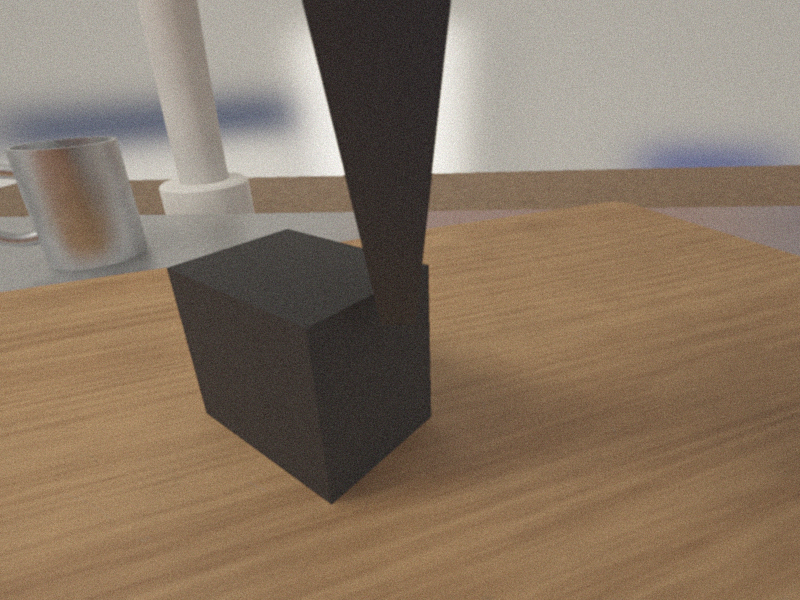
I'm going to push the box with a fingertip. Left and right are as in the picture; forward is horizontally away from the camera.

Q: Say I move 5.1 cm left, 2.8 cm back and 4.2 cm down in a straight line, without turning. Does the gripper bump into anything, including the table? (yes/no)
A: yes
